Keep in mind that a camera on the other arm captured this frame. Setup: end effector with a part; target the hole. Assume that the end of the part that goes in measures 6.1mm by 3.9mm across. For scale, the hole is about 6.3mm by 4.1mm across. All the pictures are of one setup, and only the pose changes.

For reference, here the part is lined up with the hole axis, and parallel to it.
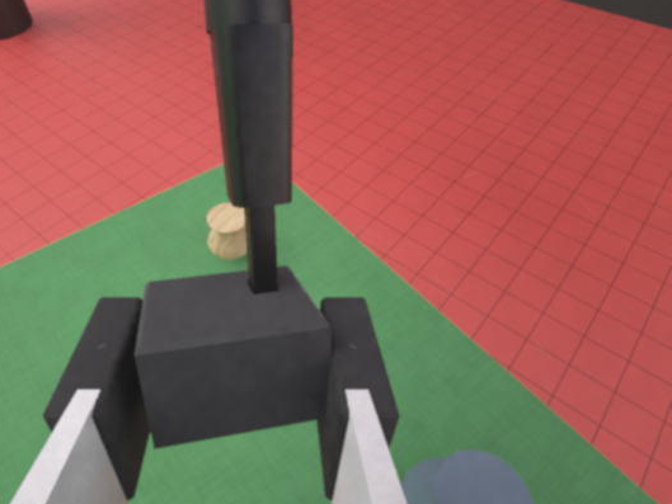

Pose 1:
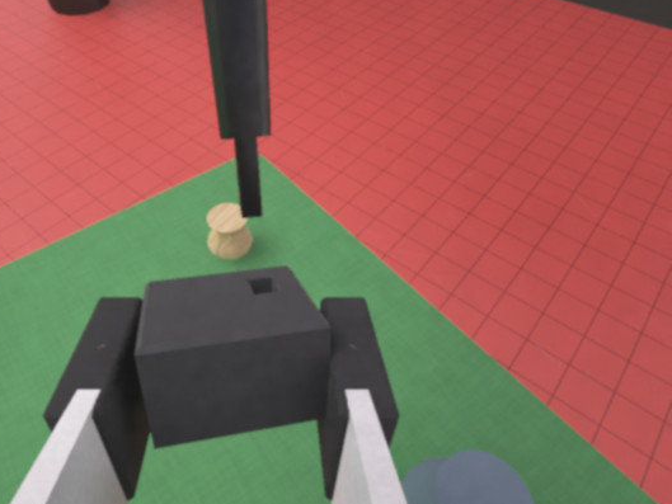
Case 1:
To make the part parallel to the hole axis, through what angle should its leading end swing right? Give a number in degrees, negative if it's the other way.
-1
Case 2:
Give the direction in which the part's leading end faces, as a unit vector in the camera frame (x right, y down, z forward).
[0.07, 0.90, 0.44]

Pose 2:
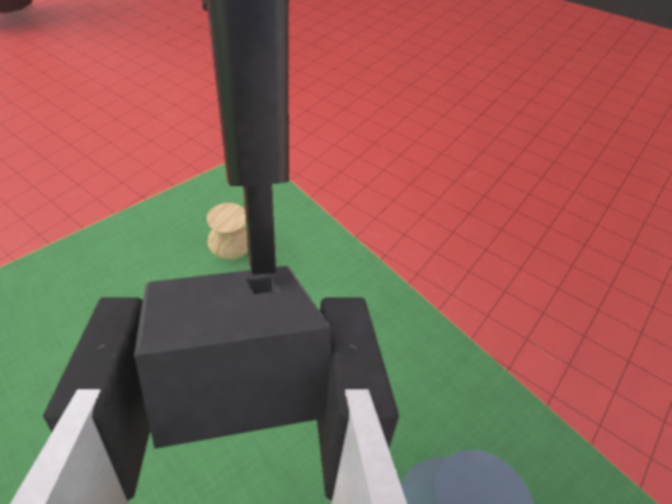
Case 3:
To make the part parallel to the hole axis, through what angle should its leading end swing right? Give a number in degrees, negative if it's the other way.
0
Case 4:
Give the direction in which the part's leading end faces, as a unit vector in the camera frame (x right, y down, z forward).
[0.05, 0.91, 0.41]

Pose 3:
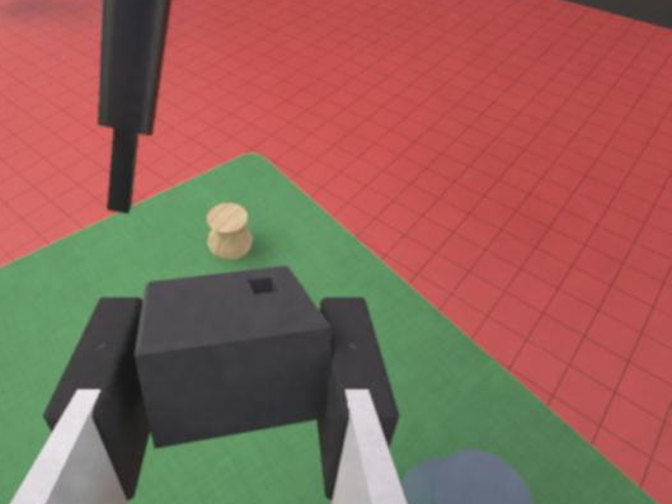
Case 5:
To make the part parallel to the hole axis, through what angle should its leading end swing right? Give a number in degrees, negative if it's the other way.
15
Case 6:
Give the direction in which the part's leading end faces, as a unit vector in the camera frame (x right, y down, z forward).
[-0.21, 0.91, 0.36]

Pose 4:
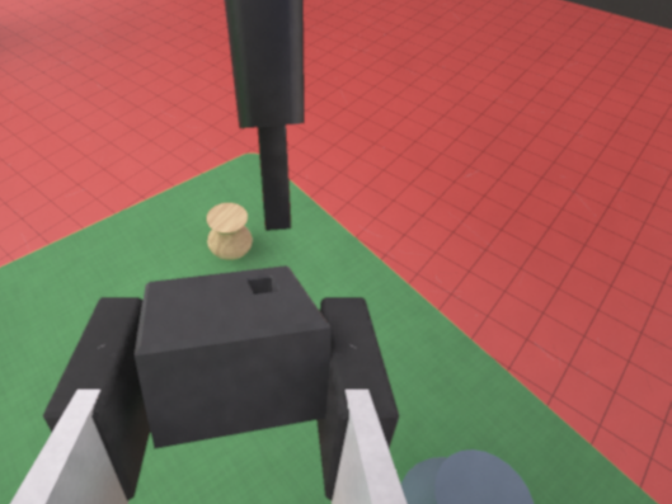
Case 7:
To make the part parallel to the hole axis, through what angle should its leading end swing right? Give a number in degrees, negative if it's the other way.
-2
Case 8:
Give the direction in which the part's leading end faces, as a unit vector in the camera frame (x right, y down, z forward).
[0.07, 0.92, 0.39]

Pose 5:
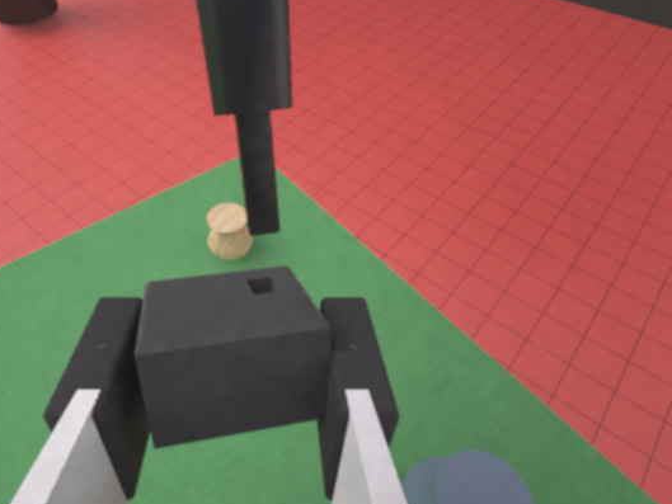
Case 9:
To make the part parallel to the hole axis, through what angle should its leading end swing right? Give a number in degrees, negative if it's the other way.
-3
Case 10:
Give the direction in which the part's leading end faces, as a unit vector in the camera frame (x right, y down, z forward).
[0.09, 0.90, 0.42]

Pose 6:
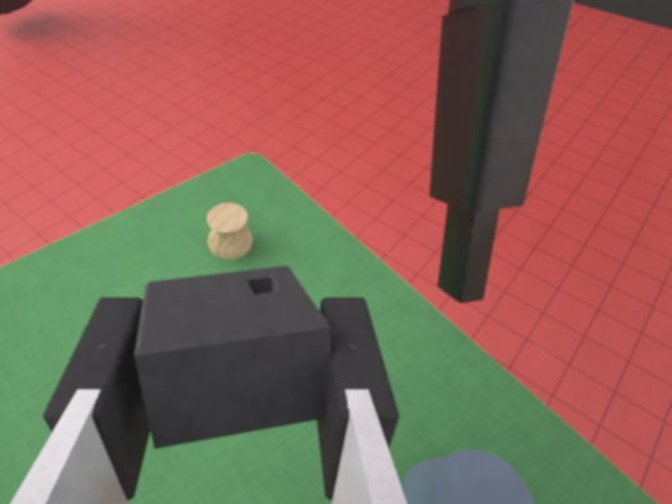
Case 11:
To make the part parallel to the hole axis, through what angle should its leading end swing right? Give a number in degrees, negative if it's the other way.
-1
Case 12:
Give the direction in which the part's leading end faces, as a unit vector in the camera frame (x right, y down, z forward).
[0.06, 0.90, 0.43]

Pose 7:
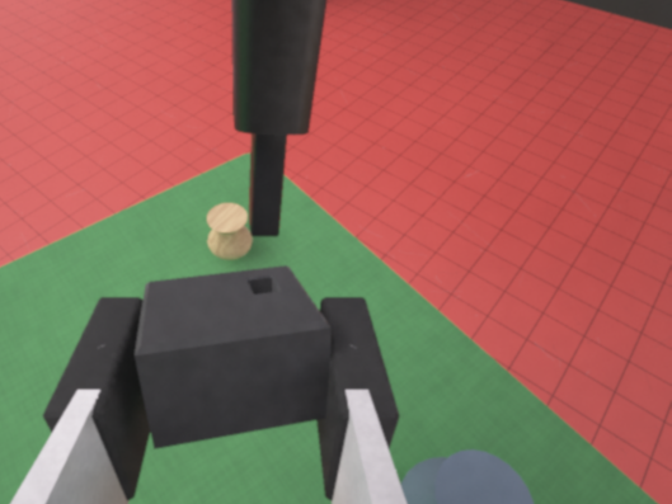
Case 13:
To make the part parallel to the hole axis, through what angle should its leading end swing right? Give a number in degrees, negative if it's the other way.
6
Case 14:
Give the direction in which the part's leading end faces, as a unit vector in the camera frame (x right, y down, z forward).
[-0.06, 0.82, 0.57]
